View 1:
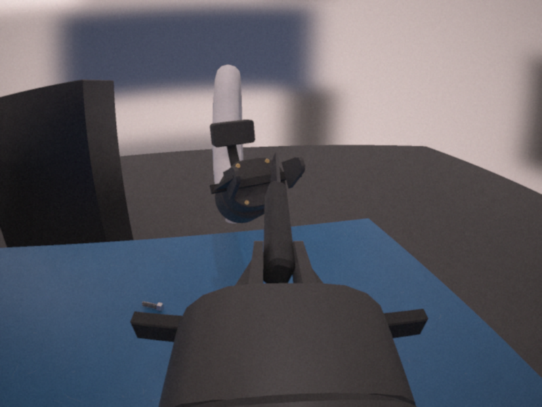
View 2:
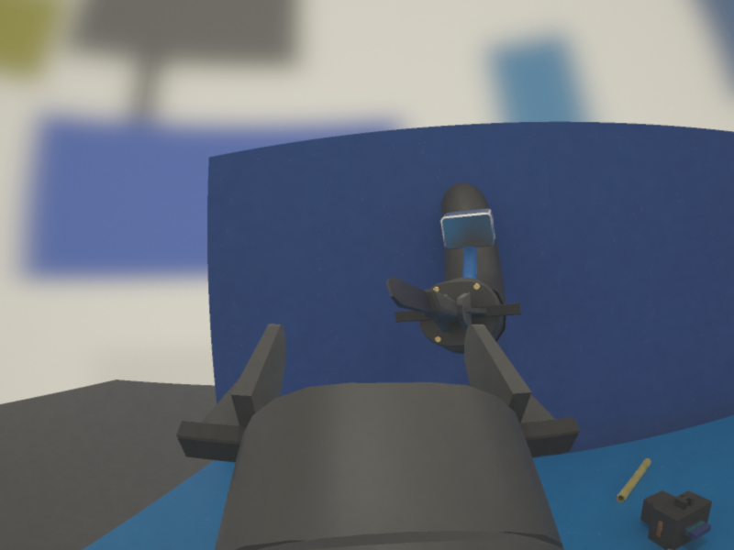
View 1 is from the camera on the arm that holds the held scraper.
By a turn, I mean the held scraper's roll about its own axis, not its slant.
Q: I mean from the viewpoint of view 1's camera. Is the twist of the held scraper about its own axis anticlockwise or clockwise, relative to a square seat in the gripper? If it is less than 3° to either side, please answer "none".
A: Clockwise
